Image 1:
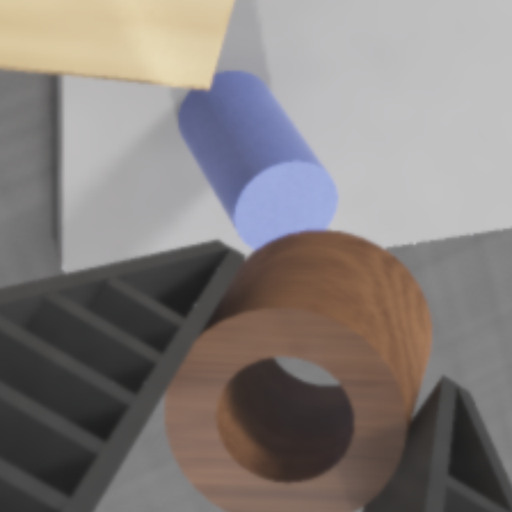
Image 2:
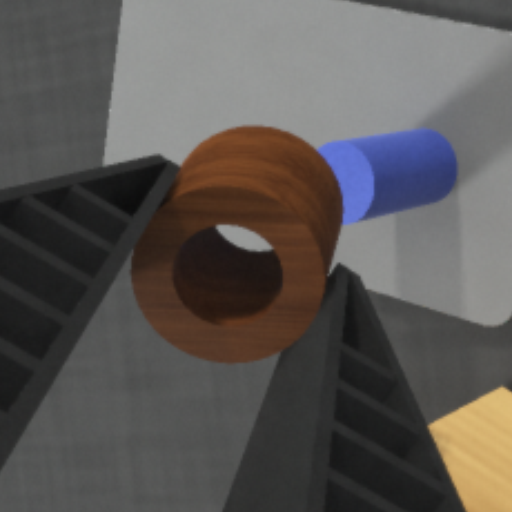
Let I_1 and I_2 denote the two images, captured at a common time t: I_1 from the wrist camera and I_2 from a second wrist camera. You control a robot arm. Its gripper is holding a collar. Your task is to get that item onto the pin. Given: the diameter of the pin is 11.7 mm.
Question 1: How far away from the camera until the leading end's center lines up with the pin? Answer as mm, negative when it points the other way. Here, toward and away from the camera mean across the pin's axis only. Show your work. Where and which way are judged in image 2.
Image 2: leading end at (257, 205), pin at (339, 183)
Image 1: leading end at (325, 329), pin at (286, 208)
Let g be the gap along the axis, d the offset away from image 2's camera, and s the offset downward in image 2
s ≈ 0.8 mm
In image 2 it looks 10.3 mm out along the axis: 0.58 g + 0.81 d = 10.3
In image 1 it looks -3.2 mm across the axis (right is positive): 0.99 d + 0.14 s = -3.2
Solving: g = 22.4 mm, d = -3.3 mm
Answer: 3.3

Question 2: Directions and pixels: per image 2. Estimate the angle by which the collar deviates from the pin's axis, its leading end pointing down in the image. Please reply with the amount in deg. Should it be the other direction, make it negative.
-20

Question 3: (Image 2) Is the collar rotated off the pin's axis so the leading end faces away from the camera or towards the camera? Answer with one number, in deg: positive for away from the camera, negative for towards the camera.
25
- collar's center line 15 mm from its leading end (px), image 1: (295, 397)
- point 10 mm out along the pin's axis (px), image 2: (295, 191)
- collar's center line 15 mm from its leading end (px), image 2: (235, 258)
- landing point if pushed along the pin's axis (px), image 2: (359, 185)
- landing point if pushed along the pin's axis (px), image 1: (256, 216)

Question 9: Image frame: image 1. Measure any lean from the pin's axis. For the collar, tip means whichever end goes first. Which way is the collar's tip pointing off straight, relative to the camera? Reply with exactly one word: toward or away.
away

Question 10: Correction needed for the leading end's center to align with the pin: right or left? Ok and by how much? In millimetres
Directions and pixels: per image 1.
right, 3.2 mm

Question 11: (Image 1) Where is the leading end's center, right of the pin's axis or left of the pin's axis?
left
